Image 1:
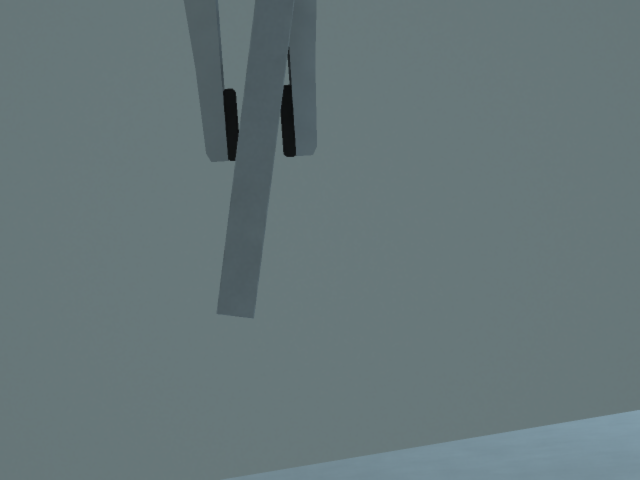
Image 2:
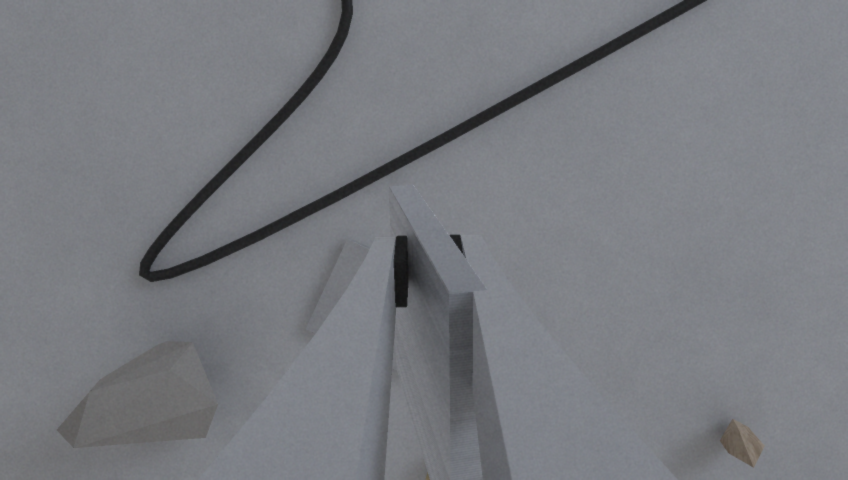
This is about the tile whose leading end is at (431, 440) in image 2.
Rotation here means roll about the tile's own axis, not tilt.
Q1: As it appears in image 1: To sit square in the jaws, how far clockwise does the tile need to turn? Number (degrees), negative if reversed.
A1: -11
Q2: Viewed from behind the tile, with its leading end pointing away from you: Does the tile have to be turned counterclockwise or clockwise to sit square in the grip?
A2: Clockwise
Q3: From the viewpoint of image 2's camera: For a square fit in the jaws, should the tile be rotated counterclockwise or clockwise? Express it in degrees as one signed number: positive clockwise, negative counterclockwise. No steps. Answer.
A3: 11
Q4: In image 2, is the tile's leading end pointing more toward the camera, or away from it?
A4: Away
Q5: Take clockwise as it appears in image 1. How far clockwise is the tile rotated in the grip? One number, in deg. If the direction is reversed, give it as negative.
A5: 11
